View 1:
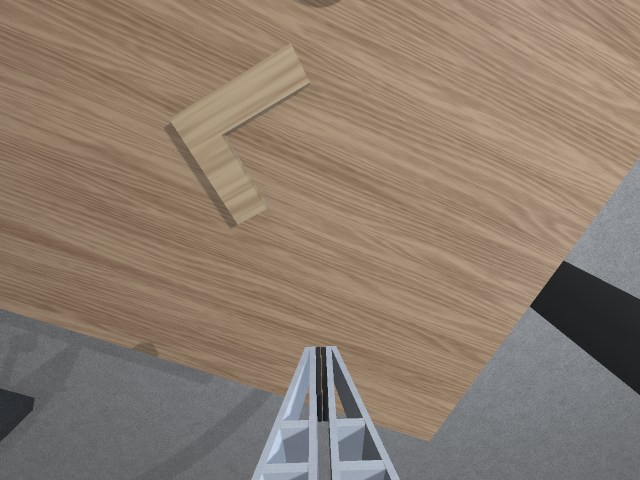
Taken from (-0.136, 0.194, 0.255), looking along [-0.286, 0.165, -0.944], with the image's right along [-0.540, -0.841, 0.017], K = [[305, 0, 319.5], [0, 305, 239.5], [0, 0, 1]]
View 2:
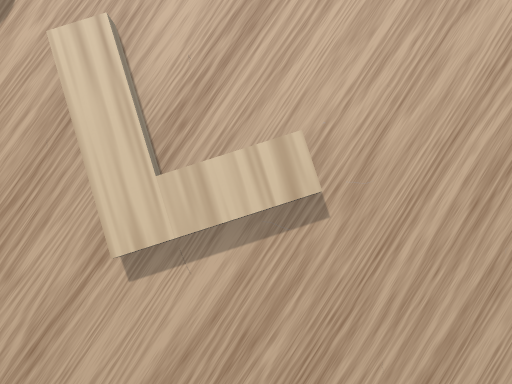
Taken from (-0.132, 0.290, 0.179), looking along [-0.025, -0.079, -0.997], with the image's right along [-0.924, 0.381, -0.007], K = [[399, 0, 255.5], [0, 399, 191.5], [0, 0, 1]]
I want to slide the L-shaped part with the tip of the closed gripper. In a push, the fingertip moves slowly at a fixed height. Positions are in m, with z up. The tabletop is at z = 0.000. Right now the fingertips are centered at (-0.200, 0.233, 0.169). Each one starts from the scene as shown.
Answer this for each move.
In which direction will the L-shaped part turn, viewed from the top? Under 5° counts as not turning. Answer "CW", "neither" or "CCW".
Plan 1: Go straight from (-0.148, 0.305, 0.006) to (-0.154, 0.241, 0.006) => CCW
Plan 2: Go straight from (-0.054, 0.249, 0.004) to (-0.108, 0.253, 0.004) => CCW
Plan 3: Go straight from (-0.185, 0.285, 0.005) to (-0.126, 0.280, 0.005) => CW
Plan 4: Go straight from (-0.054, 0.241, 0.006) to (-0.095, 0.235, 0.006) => CW
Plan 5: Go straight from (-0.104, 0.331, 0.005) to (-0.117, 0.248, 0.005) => CCW
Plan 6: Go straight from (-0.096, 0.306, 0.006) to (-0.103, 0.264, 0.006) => neither
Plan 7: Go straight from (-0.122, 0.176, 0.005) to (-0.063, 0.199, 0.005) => CCW
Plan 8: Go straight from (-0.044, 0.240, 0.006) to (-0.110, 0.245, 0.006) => neither
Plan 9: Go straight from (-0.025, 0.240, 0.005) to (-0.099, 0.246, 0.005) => neither
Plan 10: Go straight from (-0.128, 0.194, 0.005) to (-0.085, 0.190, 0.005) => CCW
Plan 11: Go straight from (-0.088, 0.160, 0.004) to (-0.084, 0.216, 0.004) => CCW
